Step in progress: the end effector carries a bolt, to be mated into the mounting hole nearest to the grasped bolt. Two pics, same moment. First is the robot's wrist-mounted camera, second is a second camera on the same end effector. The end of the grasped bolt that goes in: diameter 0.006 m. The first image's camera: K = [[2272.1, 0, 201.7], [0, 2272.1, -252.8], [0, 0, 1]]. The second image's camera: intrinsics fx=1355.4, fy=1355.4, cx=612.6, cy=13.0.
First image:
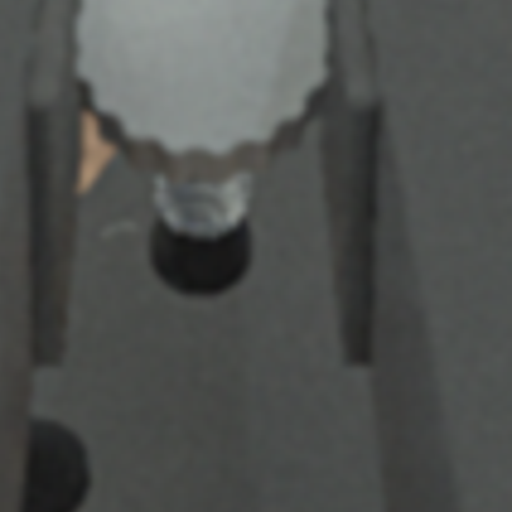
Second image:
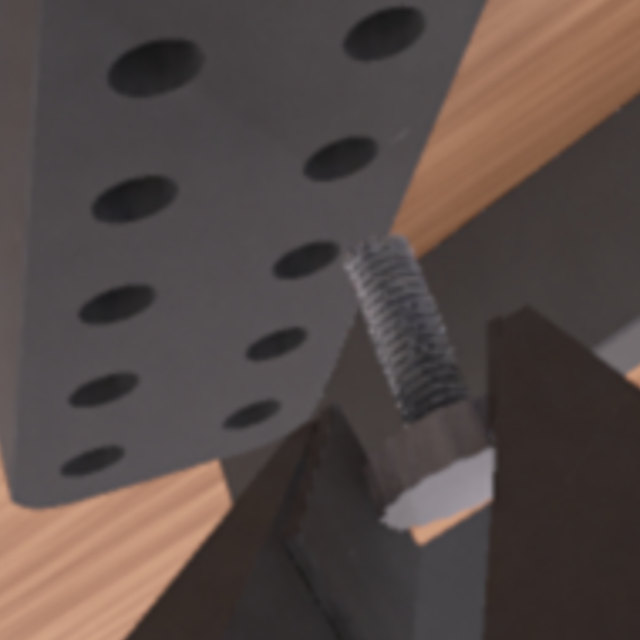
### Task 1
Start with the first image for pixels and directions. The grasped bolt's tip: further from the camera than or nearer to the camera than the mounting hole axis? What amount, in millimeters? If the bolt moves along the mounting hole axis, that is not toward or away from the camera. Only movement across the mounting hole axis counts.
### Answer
Nearer, 0.6 mm
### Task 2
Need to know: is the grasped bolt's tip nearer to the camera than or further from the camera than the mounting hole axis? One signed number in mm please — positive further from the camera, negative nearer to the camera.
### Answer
-0.6
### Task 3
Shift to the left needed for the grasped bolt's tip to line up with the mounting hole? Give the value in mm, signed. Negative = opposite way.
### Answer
0.1
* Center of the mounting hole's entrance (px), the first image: (201,246)
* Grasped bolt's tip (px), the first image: (201,193)
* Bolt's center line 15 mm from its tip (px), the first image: (202,88)
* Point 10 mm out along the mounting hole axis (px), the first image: (201,184)
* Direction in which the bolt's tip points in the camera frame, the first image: [0.00, 0.56, 0.83]
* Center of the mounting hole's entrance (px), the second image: (341,159)
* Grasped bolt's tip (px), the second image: (375,251)
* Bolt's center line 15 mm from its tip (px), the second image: (436,407)
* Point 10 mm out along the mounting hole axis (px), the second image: (378,252)
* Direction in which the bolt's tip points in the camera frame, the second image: [-0.42, -0.76, 0.49]
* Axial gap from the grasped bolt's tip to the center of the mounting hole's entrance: 10.1 mm
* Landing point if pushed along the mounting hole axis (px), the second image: (338,157)
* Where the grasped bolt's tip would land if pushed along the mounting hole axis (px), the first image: (201,254)
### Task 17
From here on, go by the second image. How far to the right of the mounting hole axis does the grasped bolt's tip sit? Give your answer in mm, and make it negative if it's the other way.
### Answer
-0.2
